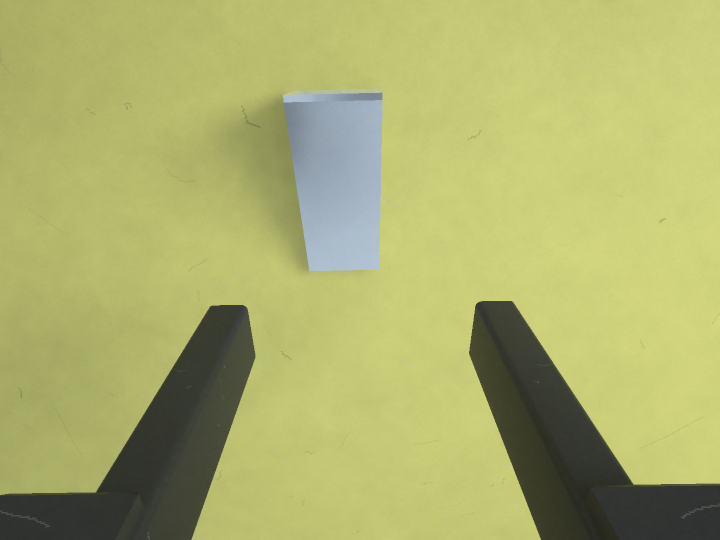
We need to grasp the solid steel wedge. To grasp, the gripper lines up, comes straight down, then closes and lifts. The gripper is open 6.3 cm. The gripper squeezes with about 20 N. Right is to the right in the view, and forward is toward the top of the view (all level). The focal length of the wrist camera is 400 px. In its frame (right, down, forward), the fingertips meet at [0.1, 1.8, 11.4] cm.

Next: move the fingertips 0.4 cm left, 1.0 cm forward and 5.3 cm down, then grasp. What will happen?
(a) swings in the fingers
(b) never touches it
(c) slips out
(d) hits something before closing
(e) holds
e

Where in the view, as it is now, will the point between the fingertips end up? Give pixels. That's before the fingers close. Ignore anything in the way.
[350, 230]

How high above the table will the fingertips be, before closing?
0.5 cm

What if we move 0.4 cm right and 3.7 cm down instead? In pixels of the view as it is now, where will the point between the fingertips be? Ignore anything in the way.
[371, 272]

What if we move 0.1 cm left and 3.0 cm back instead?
[358, 408]

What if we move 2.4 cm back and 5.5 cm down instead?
[360, 302]
